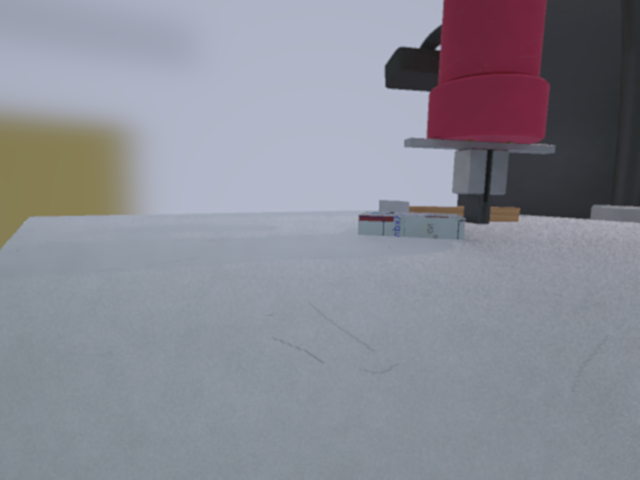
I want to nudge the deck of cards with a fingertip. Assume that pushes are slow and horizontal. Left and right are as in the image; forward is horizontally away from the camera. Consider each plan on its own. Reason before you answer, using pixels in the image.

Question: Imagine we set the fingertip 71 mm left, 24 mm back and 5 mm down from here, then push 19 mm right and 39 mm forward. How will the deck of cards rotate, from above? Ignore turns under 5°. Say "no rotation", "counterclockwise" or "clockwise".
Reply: Center of mass: [409, 223]
Path: [393, 230] to [406, 225]
The line of the push goes through the center of mass.
That leaves almost no lever to turn it.
Answer: no rotation

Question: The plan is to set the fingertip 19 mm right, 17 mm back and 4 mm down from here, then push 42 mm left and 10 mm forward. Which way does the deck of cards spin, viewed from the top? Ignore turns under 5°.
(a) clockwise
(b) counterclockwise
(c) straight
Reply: Center of mass: [409, 223]
Path: [510, 231] to [450, 228]
Looking along the push, its line passes 27 mm left of the center of mass.
Pushing on the left turns it clockwise.
Answer: a

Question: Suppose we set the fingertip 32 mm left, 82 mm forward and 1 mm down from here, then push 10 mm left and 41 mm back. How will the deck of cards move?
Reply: Center of mass: [409, 223]
Path: [411, 216] to [410, 219]
Looking along the push, its line passes 1 mm left of the center of mass.
That leaves almost no lever to turn it.
Answer: It slides along with almost no turn.

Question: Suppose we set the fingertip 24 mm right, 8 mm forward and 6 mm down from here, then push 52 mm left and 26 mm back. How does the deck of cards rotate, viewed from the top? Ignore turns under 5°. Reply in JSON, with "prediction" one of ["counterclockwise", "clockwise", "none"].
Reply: Center of mass: [409, 223]
Path: [500, 230] to [448, 233]
Looking along the push, its line passes 49 mm left of the center of mass.
Pushing on the left turns it clockwise.
Answer: {"prediction": "clockwise"}

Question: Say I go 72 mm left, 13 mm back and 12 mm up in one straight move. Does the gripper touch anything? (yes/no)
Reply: Path of the gripper's tip: [475, 223] to [389, 207]
Height above the table: 12 mm to 24 mm
After 1 mm, a finger hits the deck of cards at [461, 216].
Answer: yes

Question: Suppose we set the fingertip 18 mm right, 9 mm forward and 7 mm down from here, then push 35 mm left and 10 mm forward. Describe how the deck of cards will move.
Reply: Center of mass: [409, 223]
Path: [491, 231] to [446, 229]
The line of the push goes through the center of mass.
That leaves almost no lever to turn it.
Answer: It slides along with almost no turn.

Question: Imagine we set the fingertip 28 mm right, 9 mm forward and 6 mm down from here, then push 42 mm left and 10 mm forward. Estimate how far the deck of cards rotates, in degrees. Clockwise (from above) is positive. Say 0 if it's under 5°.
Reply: Center of mass: [409, 223]
Path: [504, 230] to [449, 228]
The line of the push goes through the center of mass.
That leaves almost no lever to turn it.
Answer: 0

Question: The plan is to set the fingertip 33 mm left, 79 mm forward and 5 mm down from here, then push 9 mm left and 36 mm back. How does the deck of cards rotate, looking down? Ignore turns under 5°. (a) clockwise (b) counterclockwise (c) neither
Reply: Center of mass: [409, 223]
Path: [410, 220] to [410, 223]
The line of the push goes through the center of mass.
That leaves almost no lever to turn it.
Answer: c
